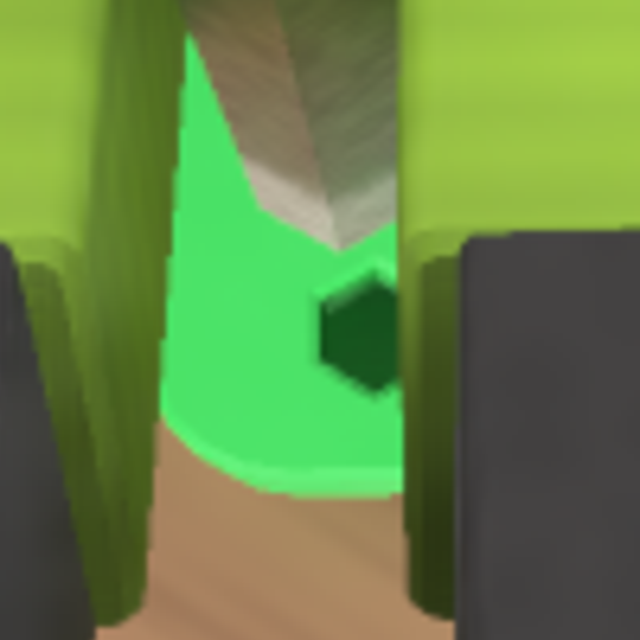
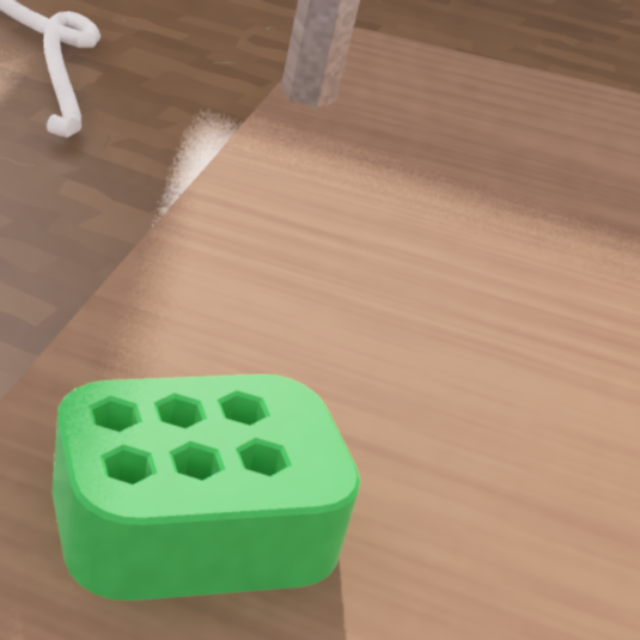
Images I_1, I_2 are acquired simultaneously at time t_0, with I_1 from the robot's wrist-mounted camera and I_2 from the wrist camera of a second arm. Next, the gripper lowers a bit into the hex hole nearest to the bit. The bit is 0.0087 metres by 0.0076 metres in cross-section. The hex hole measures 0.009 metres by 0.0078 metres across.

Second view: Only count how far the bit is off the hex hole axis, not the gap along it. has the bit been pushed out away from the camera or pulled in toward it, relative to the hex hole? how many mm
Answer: pulled in toward the camera, 0.6 mm
